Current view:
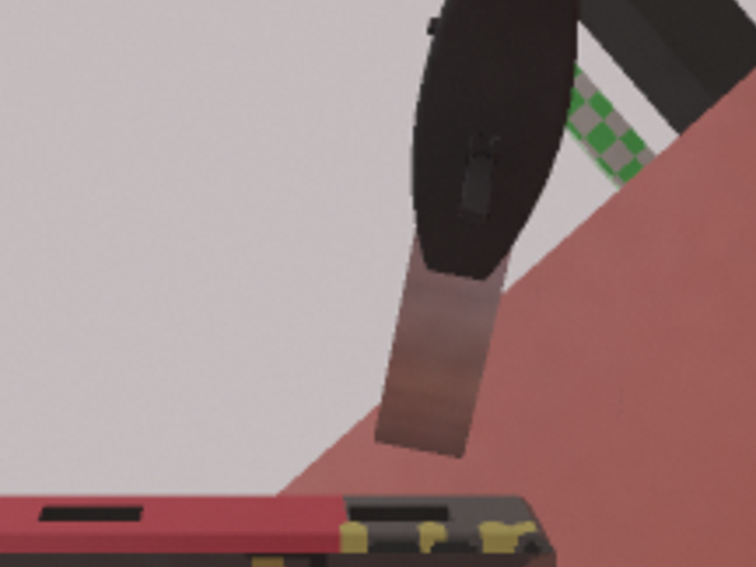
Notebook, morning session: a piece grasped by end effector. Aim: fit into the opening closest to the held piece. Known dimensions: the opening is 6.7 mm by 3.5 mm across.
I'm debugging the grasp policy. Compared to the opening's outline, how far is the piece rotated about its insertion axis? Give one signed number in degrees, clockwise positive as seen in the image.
8°
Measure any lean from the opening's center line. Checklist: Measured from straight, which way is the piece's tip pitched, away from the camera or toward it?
The tip is pitched 16° away from the camera.
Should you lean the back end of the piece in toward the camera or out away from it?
away
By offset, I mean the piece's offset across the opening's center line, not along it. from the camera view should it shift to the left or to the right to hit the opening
to the left
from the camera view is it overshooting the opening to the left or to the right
to the right
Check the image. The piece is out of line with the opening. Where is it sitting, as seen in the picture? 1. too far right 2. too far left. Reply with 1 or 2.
1
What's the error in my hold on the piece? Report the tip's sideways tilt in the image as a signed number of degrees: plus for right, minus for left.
-9°
